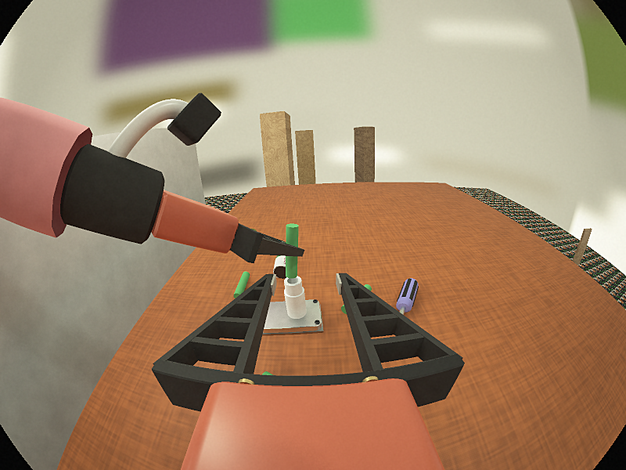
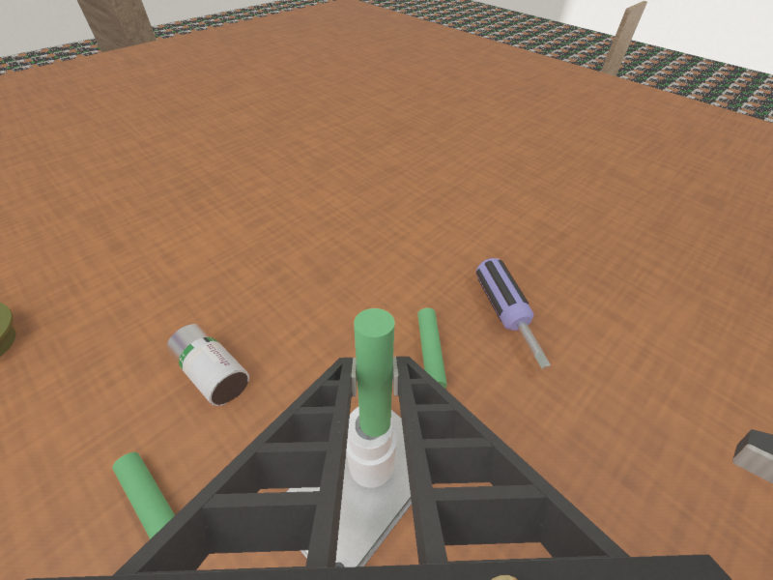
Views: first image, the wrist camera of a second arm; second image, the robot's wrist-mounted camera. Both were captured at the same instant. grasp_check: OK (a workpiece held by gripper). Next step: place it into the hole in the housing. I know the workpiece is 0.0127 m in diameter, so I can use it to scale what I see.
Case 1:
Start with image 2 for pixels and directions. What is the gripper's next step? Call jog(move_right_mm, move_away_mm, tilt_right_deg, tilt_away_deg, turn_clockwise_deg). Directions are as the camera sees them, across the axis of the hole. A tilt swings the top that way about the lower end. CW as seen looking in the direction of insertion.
jog(-2.2, 2.8, 0, -9, 0)
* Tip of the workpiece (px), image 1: (291, 275)
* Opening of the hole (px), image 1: (292, 280)
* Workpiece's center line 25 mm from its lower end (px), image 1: (291, 254)
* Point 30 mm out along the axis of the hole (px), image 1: (289, 257)
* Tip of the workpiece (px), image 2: (375, 422)
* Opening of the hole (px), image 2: (370, 424)
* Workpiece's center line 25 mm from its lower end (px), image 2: (374, 385)
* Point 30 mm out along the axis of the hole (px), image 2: (368, 392)
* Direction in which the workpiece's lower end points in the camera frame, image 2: [-0.01, 0.76, 0.64]
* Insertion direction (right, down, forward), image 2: [-0.02, 0.66, 0.75]
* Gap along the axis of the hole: 9.2 mm
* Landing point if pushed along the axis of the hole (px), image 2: (375, 431)
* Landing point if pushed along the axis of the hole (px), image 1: (292, 282)
